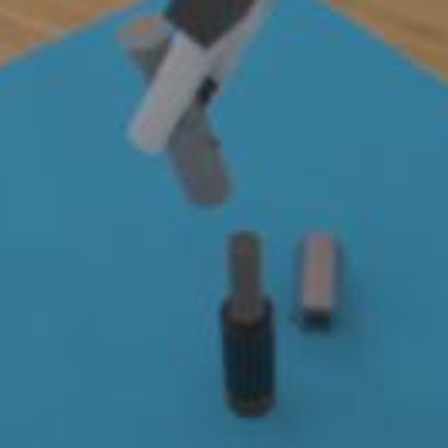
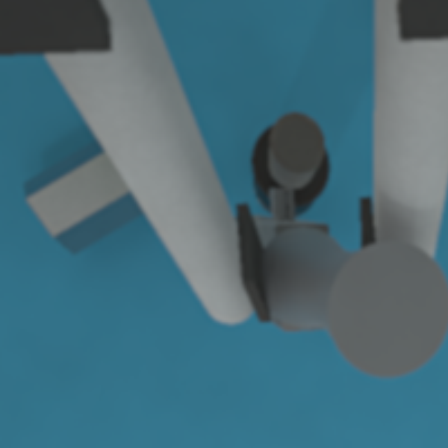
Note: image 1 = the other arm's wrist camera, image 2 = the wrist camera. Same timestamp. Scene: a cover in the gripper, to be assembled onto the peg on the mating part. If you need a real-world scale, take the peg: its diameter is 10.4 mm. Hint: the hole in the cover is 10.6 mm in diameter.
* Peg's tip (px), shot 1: [243, 241]
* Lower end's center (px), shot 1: [209, 188]
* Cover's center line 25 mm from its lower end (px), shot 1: [189, 141]
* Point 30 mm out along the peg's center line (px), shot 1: [240, 172]
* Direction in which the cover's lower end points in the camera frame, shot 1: [0.23, 0.68, 0.70]
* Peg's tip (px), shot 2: [298, 142]
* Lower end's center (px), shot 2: [250, 257]
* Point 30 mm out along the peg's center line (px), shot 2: [307, 112]
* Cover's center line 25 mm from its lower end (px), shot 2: [282, 269]
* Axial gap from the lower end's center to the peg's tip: 1.8 mm
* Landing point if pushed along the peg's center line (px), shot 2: [250, 257]
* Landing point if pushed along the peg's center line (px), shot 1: [209, 192]
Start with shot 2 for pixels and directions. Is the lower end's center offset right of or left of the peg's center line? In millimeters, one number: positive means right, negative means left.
-10.3
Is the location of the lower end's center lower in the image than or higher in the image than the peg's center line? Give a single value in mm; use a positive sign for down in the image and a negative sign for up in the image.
20.4
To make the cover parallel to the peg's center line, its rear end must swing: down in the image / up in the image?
Up
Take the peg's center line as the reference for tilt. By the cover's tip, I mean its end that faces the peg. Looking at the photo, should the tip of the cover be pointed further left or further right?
It should be pointed further right.
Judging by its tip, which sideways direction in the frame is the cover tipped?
Left
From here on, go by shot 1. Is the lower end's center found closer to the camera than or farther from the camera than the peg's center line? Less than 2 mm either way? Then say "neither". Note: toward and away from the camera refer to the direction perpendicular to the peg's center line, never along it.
Farther
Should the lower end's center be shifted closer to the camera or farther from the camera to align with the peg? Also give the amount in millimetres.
20.7 mm closer
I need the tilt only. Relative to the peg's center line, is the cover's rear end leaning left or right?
Left
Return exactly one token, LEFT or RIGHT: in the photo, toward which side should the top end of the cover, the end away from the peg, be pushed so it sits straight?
RIGHT
